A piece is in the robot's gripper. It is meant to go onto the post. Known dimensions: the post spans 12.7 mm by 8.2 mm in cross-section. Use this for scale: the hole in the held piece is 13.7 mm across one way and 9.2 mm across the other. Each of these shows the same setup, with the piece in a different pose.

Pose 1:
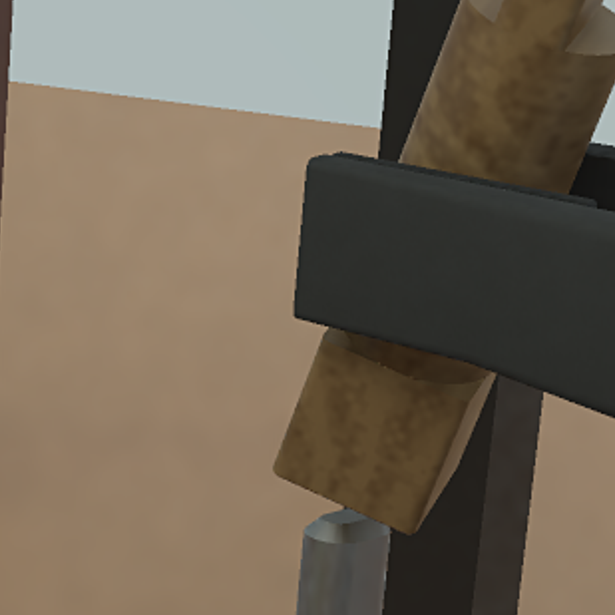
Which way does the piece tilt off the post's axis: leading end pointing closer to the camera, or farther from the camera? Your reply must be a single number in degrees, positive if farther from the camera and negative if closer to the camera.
11
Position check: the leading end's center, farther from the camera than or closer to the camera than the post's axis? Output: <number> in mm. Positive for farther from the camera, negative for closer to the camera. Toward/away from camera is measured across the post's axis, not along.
2.2
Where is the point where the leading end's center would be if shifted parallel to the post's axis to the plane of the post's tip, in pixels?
[361, 511]
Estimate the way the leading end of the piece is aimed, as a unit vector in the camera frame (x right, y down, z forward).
[-0.25, 0.83, 0.49]

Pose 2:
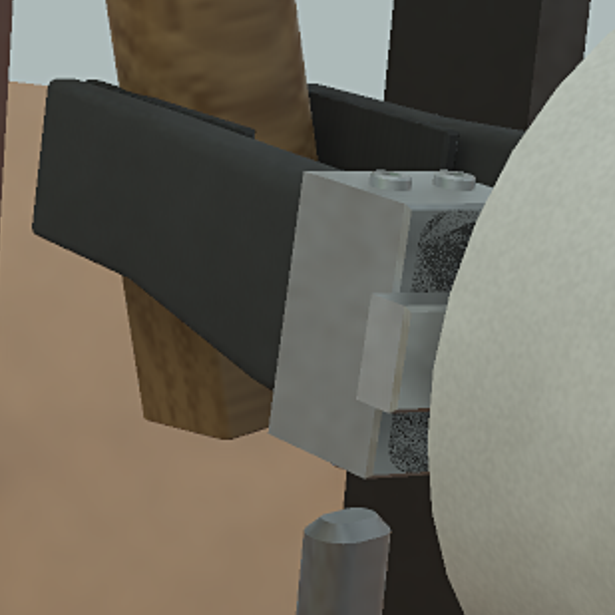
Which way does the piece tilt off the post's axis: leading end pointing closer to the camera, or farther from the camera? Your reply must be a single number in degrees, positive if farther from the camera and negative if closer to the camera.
-1
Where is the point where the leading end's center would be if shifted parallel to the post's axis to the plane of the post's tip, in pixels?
[250, 508]
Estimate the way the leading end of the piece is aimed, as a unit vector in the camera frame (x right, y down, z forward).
[0.17, 0.95, 0.25]

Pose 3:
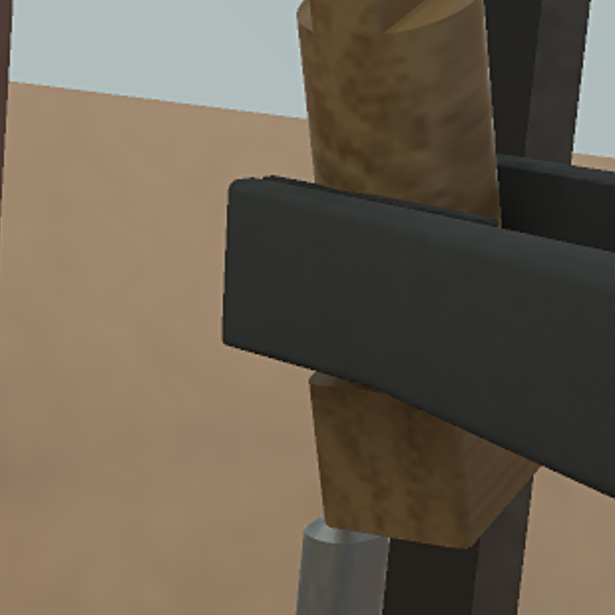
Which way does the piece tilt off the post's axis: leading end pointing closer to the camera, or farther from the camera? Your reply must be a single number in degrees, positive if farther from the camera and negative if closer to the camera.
12
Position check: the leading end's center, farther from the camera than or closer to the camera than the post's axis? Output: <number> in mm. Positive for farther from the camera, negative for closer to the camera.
-9.2
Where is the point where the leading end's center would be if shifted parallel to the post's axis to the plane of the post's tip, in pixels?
[429, 547]
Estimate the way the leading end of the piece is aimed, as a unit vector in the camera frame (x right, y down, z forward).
[0.17, 0.88, 0.44]

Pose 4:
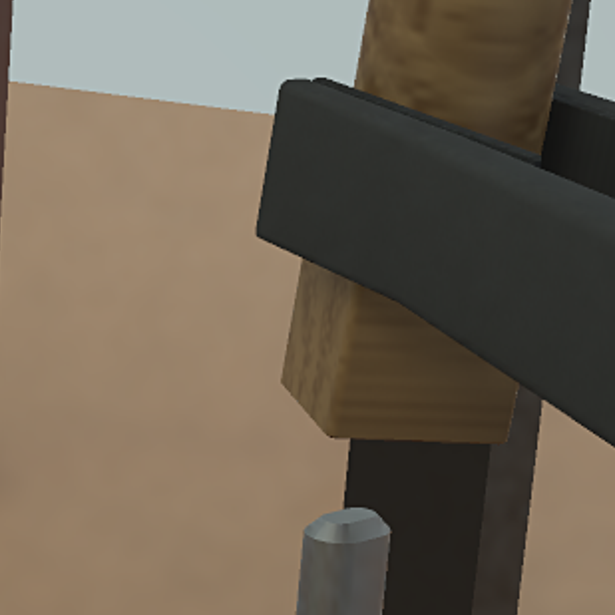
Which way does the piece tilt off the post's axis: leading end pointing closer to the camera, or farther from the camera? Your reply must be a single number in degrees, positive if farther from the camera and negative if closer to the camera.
3
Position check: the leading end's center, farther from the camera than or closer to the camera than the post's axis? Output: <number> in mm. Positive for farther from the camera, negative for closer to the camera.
-3.1
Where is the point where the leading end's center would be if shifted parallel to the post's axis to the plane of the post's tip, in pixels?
[379, 526]
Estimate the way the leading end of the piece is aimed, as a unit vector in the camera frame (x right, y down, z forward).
[-0.11, 0.93, 0.36]

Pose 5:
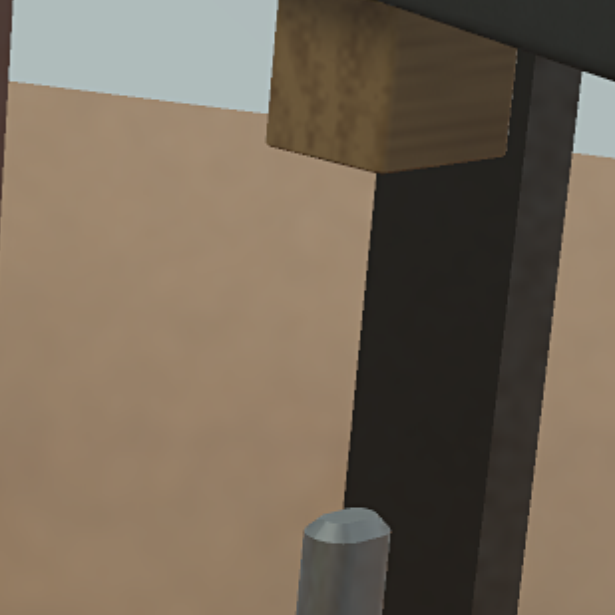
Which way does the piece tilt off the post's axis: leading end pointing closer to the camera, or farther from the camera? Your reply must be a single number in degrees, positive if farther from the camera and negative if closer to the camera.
0
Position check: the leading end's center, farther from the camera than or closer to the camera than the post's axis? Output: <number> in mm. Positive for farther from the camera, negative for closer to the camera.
0.0
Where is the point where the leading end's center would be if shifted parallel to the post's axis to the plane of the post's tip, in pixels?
[348, 515]
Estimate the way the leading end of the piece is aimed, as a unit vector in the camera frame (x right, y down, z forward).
[-0.04, 0.95, 0.30]

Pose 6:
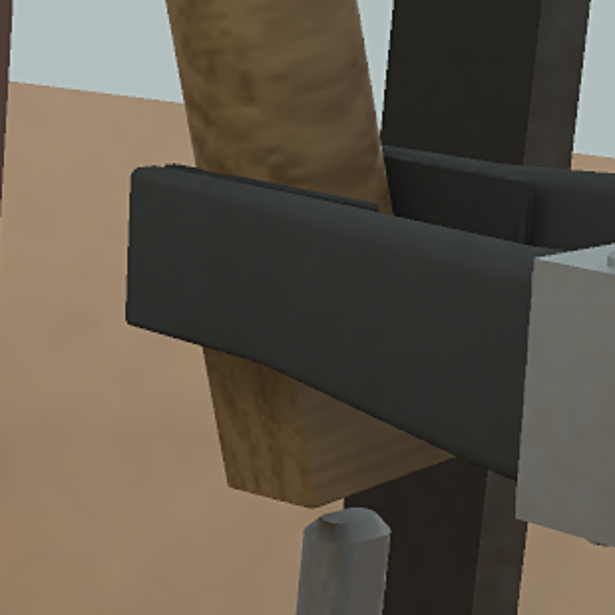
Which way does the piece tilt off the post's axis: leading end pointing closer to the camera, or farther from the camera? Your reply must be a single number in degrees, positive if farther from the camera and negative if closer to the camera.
0
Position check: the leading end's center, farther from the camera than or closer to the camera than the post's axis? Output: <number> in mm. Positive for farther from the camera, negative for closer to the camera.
-0.8
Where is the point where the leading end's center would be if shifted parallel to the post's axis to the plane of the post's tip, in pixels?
[338, 516]
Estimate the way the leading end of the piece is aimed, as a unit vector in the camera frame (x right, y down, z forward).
[0.21, 0.95, 0.24]

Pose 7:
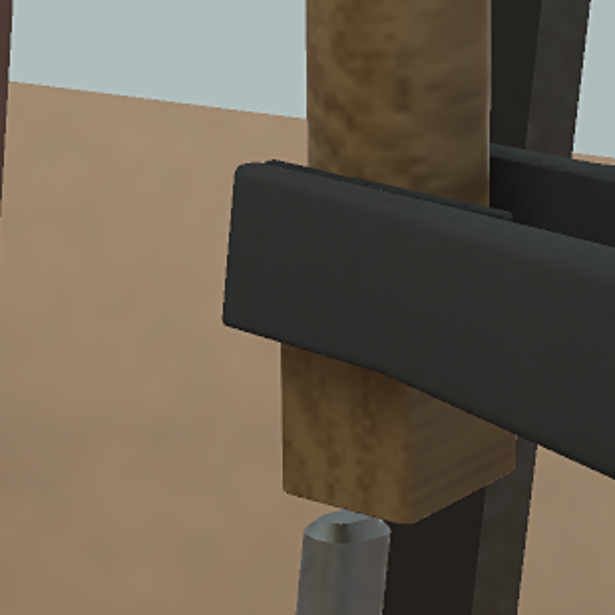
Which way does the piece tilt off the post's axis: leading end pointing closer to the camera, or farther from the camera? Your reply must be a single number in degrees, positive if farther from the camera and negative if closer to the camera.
4
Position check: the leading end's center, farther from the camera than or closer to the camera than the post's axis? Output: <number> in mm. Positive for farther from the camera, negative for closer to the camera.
-5.8
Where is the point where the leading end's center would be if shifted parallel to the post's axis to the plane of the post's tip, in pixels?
[393, 534]
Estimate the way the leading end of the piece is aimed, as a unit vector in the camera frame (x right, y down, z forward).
[0.07, 0.94, 0.34]

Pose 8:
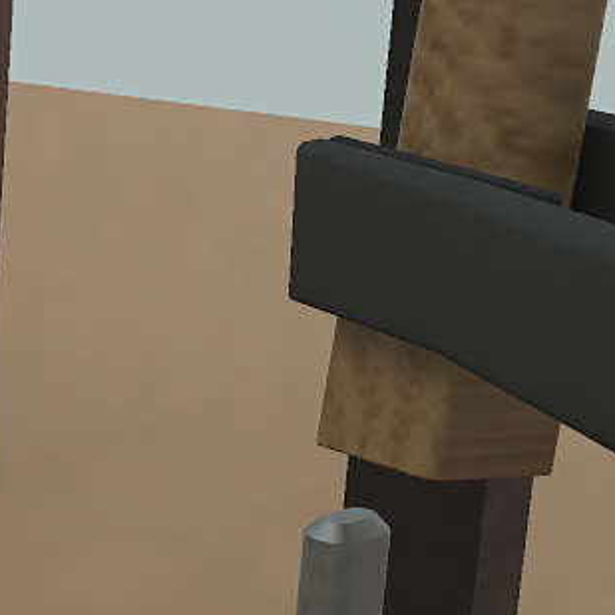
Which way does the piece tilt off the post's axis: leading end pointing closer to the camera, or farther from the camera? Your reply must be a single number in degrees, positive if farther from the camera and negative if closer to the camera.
-7
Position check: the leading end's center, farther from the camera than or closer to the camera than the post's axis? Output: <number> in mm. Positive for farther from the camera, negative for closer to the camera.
-7.0
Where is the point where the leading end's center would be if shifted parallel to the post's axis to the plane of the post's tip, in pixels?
[424, 541]
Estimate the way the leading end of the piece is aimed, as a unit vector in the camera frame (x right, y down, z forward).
[-0.13, 0.97, 0.19]
